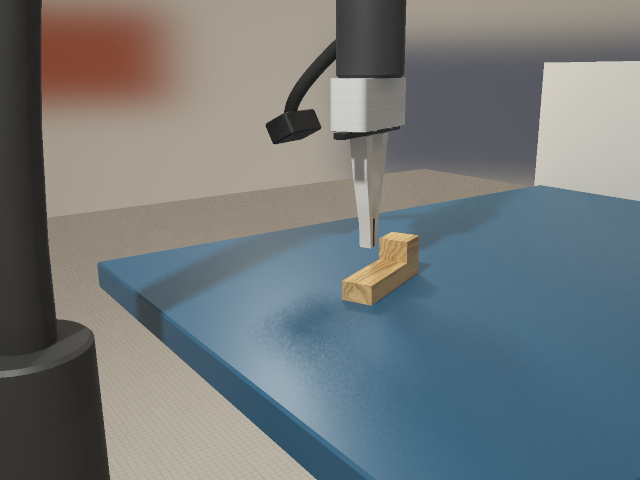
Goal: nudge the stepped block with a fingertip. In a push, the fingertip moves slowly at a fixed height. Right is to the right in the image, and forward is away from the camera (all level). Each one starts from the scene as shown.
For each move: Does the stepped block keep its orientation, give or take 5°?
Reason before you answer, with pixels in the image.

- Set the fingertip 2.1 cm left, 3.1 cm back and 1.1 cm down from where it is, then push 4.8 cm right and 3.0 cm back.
Center of mass: [386, 269]
Path: [349, 265] to [402, 274]
Looking along the push, its line passes 0.9 cm right of the center of mass.
Pushing on the right turns it counterclockwise.
Answer: No

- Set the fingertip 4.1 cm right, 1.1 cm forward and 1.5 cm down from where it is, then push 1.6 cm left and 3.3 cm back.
Center of mass: [386, 269]
Path: [406, 257] to [394, 266]
The line of the push goes through the center of mass.
That leaves almost no lever to turn it.
Answer: Yes

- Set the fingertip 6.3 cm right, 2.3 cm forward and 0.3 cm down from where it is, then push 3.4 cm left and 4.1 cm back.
Center of mass: [386, 269]
Path: [426, 242] to [399, 253]
Looking along the push, its line passes 0.4 cm right of the center of mass.
That leaves almost no lever to turn it.
Answer: Yes

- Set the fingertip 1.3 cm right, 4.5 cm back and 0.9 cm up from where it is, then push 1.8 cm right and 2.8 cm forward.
Center of mass: [386, 269]
Path: [385, 250] to [400, 242]
The line of the push goes through the center of mass.
That leaves almost no lever to turn it.
Answer: Yes

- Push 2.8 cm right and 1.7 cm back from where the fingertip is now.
Center of mass: [386, 269]
Path: [368, 246] to [398, 250]
Looking along the push, its line passes 2.8 cm left of the center of mass.
Pushing on the left turns it clockwise.
Answer: No

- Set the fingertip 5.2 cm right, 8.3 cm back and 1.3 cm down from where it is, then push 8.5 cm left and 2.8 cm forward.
Center of mass: [386, 269]
Path: [433, 284] to [336, 275]
Looking along the push, its line passes 2.7 cm left of the center of mass.
Pushing on the left turns it clockwise.
Answer: No
